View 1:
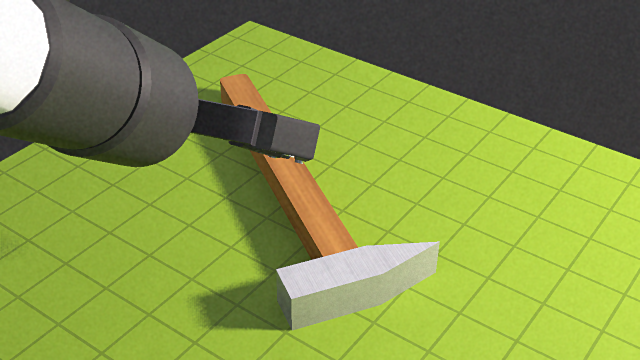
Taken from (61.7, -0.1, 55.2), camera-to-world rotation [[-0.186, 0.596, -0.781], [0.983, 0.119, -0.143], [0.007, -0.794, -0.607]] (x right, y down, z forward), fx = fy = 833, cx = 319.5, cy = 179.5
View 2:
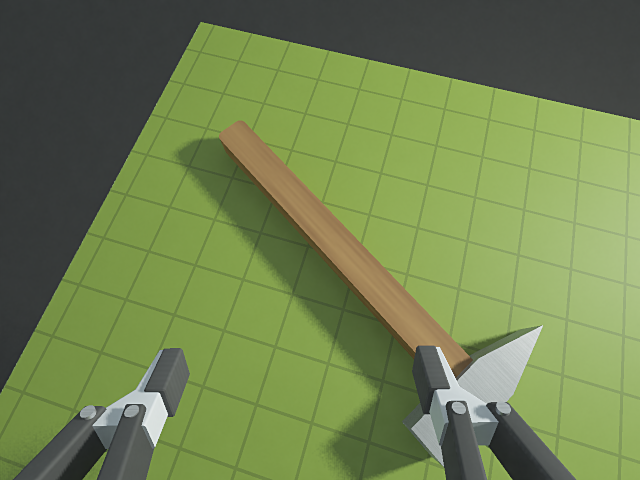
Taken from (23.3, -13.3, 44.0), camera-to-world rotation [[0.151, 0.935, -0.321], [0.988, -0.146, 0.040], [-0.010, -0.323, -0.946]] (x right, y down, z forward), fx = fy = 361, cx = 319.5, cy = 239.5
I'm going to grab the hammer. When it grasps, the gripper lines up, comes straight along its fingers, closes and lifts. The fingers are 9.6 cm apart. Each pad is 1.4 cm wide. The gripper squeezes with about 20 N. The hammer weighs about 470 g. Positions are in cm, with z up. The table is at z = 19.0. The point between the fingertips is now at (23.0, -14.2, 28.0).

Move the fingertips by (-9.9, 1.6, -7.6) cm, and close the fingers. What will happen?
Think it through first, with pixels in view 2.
Open fingertips: (242, 213) and (377, 211)
Their height above the table: 1.3 cm
Way in: clear.
The fingers overlap it by 1.8 cm from their tips.
They meet a corner or a slope.
That's too steep for friction to hold.
Answer: It slips out of the fingers as they lift.
